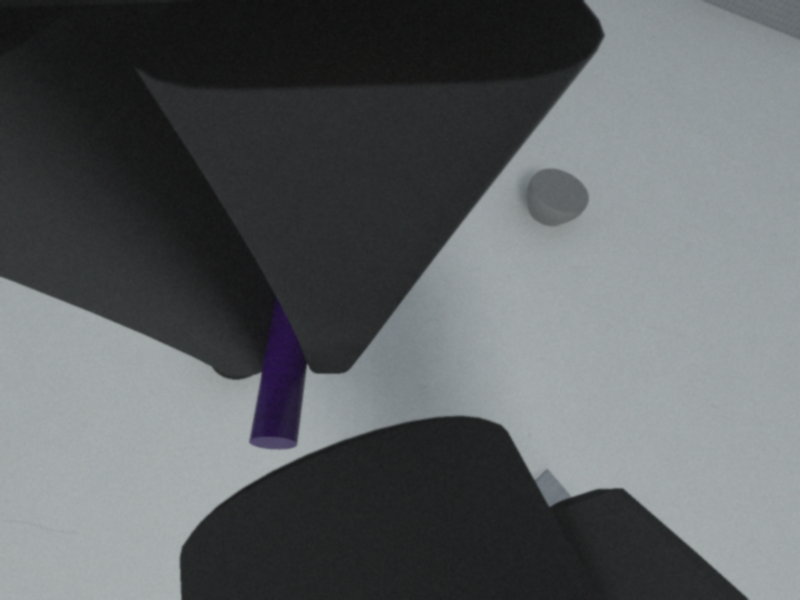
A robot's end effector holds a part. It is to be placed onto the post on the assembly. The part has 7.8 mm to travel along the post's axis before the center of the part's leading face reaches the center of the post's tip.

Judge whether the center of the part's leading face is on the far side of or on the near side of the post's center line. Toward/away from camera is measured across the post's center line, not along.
near side
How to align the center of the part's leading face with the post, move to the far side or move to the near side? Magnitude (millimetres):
7.7 mm to the far side
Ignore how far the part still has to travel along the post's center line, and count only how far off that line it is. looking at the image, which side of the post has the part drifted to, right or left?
right
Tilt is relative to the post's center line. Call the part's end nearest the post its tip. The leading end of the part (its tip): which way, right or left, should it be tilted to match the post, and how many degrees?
Right, 19°
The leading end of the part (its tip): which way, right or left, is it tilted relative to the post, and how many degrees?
Left, 19°
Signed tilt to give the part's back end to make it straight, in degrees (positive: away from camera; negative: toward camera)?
+10°
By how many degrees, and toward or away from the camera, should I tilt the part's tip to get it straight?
10 degrees, toward the camera.
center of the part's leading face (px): (360, 498)
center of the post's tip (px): (273, 443)
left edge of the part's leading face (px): (182, 556)
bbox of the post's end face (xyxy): [248, 436, 297, 449]
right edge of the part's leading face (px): (495, 454)
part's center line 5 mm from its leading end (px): (373, 544)
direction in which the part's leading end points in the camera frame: [-0.35, -0.73, 0.59]
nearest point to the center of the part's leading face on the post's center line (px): (263, 506)
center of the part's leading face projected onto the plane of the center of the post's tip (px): (362, 431)
